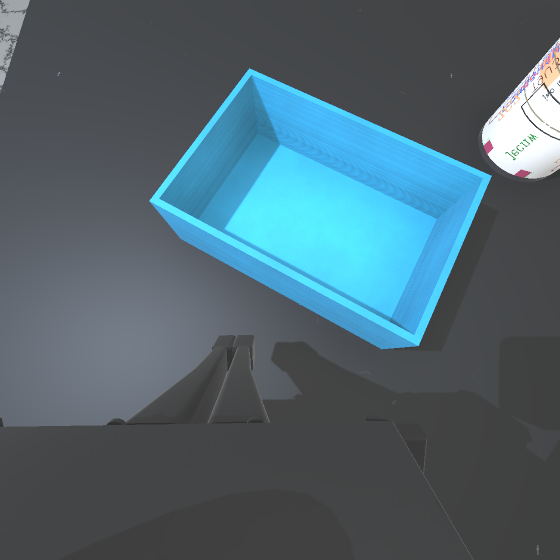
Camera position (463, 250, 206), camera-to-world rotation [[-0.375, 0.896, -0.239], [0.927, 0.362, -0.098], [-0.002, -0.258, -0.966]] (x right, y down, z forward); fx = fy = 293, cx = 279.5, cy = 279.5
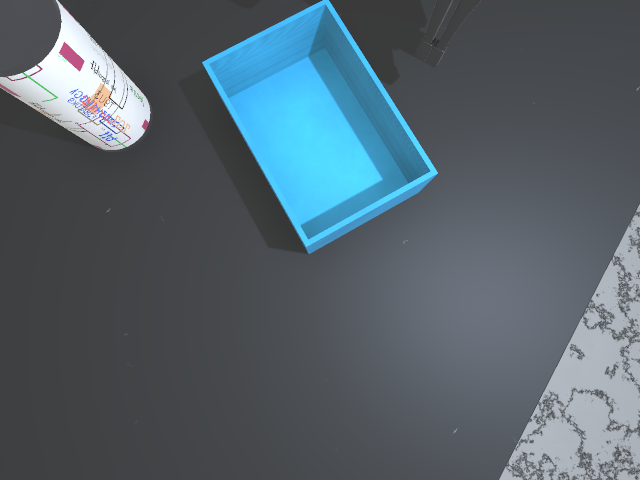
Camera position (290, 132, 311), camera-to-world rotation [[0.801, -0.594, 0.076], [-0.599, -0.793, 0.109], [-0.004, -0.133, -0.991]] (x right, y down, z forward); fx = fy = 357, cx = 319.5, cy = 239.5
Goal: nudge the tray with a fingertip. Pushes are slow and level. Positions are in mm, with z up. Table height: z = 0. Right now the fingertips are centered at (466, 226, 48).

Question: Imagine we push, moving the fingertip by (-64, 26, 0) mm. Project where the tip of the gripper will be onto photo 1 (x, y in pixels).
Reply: (323, 258)

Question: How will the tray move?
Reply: It slides, and turns counterclockwise by about 15° (seen from above).
